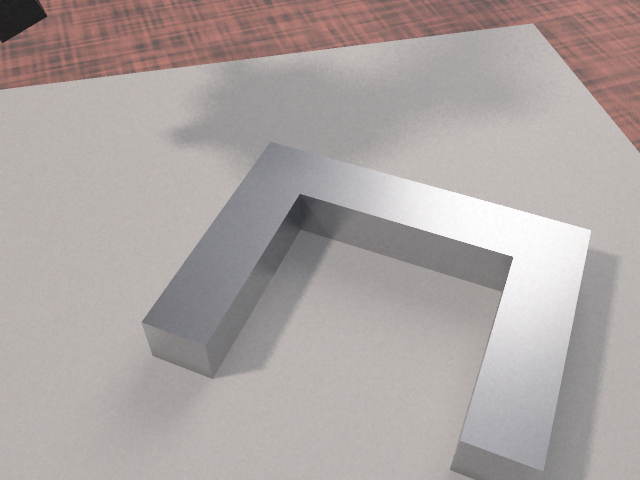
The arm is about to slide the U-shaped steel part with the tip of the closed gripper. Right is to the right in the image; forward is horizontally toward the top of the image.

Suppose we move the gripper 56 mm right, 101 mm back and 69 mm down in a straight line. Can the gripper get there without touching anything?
Yes
